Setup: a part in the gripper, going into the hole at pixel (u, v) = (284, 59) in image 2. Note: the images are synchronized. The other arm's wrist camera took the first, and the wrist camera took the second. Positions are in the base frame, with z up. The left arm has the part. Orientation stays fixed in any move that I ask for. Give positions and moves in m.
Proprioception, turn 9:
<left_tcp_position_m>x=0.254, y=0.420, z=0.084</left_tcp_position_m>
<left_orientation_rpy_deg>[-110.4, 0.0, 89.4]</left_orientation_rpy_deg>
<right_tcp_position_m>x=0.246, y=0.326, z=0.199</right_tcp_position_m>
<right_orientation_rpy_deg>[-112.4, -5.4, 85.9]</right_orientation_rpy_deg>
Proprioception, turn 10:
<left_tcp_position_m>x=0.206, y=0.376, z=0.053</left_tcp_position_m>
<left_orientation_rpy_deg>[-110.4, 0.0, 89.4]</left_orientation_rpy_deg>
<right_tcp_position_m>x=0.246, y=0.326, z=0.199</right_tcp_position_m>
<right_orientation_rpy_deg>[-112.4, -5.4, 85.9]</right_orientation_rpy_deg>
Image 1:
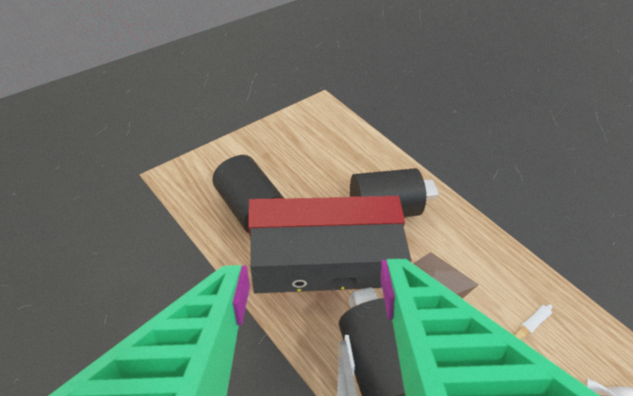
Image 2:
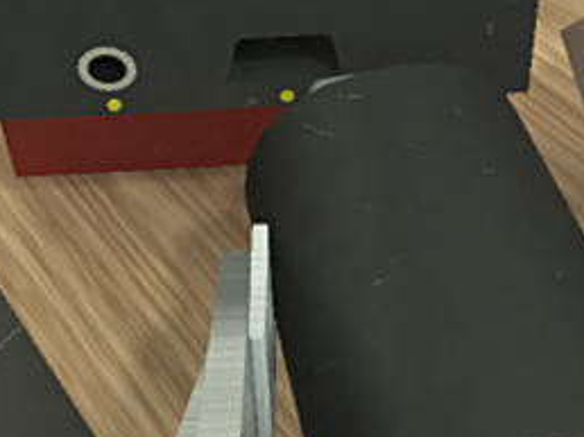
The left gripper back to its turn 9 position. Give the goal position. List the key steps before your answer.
Now at x=0.206, y=0.376, z=0.053
Move by x=0.048, y=0.044, z=0.031
x: 0.206 + 0.048 = 0.254
y: 0.376 + 0.044 = 0.420
z: 0.053 + 0.031 = 0.084
=> x=0.254, y=0.420, z=0.084
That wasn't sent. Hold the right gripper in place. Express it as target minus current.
x=0.000, y=0.000, z=0.000
